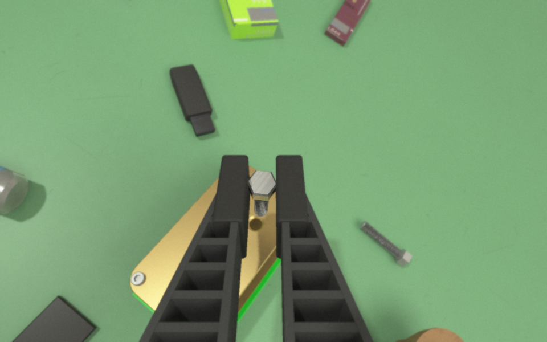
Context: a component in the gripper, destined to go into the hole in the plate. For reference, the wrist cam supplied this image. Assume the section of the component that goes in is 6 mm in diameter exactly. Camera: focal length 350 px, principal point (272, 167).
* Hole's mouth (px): (255, 223)
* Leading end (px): (260, 210)
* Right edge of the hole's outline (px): (262, 222)
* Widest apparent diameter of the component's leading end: 13 px
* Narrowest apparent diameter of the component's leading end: 13 px
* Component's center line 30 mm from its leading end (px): (261, 188)
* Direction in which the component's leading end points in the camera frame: [-0.04, 0.38, 0.92]
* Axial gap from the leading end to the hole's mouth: 20.2 mm
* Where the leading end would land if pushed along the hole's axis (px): (262, 227)

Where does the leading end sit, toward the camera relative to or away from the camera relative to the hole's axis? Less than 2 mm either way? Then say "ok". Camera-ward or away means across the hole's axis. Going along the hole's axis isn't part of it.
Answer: Toward

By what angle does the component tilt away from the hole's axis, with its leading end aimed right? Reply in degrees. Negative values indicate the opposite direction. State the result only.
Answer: -2

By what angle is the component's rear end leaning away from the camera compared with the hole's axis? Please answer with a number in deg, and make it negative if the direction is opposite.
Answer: -9
